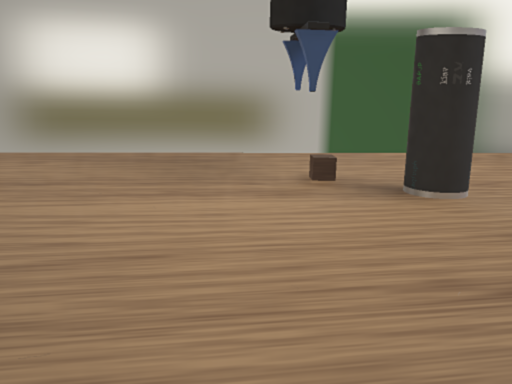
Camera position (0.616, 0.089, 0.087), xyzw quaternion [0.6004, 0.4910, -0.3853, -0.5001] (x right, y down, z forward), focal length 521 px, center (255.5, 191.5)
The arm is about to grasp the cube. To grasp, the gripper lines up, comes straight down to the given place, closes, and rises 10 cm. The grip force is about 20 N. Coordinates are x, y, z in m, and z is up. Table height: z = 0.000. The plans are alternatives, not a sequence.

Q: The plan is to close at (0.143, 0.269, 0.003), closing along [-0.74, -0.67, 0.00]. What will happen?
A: It slips out as the fingers close.

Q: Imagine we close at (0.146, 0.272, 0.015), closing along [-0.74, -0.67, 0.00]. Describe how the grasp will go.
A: It slips out as the fingers close.

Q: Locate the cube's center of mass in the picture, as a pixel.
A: (322, 167)

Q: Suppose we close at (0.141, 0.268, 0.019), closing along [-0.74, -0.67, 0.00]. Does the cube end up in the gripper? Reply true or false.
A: false

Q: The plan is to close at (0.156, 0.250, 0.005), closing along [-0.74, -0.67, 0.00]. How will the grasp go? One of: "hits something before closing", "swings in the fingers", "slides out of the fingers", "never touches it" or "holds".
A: slides out of the fingers
